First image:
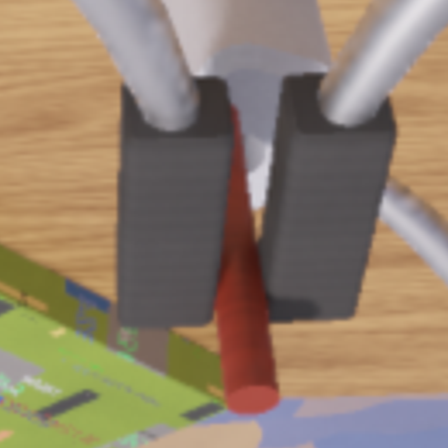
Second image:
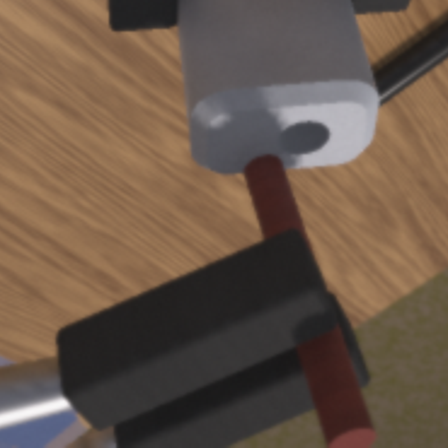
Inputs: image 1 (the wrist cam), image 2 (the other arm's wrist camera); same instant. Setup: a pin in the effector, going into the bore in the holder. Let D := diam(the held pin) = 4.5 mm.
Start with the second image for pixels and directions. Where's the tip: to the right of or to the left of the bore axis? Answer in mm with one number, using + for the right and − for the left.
-5

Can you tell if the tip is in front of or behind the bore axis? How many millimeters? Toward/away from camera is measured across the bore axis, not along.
3 mm behind

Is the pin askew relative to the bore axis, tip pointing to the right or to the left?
Left

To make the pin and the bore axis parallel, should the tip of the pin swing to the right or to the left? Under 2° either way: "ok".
Right
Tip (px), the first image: [215, 116]
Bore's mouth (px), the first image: [236, 155]
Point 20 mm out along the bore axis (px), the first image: [261, 310]
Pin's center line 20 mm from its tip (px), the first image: [238, 289]
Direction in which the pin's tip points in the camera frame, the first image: [-0.09, -0.72, 0.68]
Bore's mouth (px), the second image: [303, 138]
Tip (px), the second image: [263, 168]
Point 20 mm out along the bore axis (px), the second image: [339, 308]
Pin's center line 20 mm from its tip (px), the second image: [315, 330]
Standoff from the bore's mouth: 0 mm
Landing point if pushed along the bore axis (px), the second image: [262, 165]
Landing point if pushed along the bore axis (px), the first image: [215, 113]
